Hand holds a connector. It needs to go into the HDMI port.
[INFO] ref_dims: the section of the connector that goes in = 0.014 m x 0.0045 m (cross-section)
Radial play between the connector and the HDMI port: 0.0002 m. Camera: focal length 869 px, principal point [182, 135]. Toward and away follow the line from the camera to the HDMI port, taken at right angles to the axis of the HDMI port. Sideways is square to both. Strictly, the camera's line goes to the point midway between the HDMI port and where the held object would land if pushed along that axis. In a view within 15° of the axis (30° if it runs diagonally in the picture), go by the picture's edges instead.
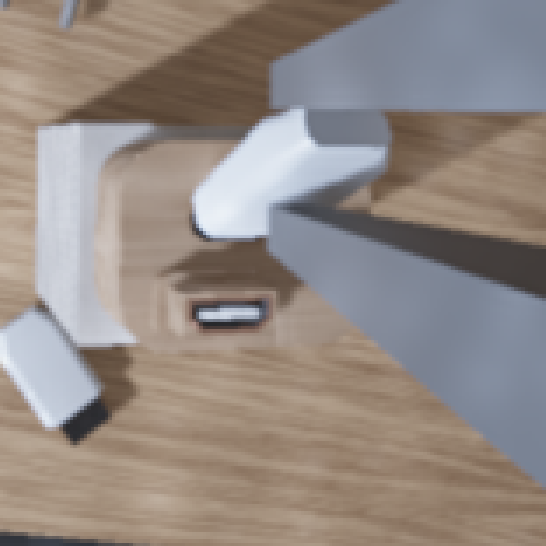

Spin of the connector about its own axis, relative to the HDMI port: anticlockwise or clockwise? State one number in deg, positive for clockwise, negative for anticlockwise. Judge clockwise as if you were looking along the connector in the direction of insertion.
-1
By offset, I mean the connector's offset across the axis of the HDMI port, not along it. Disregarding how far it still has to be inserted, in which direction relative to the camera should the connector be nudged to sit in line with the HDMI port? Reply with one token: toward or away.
away
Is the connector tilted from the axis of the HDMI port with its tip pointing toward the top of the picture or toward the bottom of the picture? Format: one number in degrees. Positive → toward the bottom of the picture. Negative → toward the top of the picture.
+24
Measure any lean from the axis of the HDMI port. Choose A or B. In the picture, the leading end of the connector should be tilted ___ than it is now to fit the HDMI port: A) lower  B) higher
B
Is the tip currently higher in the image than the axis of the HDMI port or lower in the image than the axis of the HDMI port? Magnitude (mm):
Higher, 13.6 mm
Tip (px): [229, 228]
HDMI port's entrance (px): [231, 314]
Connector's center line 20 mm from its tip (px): [280, 184]
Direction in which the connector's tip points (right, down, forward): [-0.34, 0.42, 0.85]
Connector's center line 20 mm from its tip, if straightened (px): [274, 241]
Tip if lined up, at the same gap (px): [246, 323]
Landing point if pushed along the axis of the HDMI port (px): [214, 224]
